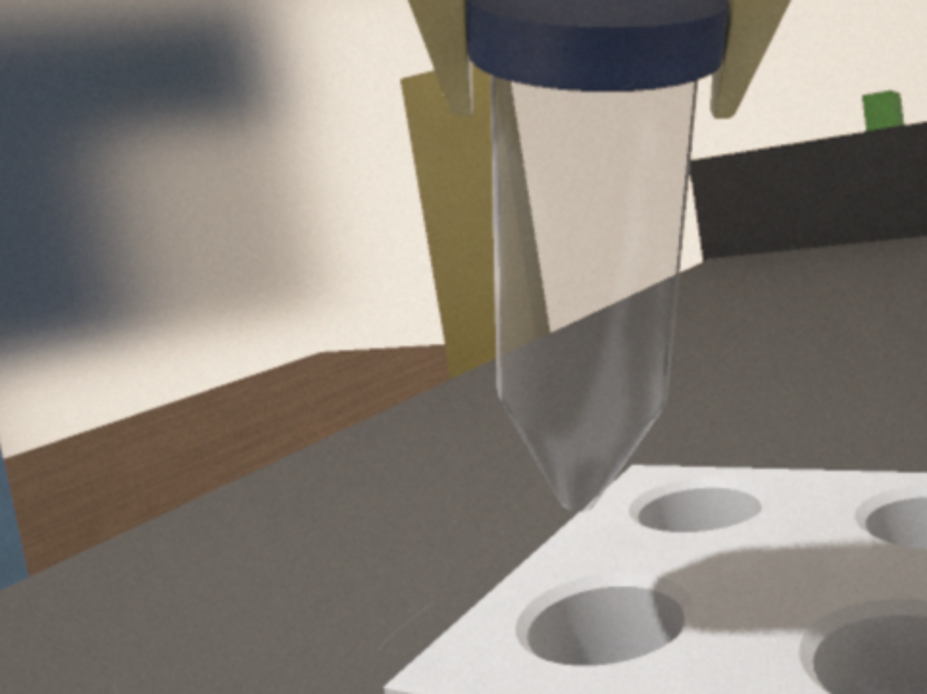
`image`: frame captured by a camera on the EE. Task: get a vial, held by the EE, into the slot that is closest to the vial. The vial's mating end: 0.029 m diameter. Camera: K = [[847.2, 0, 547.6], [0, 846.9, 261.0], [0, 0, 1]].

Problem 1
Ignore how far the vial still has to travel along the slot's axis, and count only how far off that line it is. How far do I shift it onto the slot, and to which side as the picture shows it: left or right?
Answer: 1.3 mm to the right
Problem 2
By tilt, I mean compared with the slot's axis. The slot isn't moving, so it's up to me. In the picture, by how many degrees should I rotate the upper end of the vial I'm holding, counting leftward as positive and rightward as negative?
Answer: 8°
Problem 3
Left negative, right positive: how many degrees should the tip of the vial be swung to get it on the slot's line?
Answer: 8°
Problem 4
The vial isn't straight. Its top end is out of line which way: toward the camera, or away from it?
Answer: toward
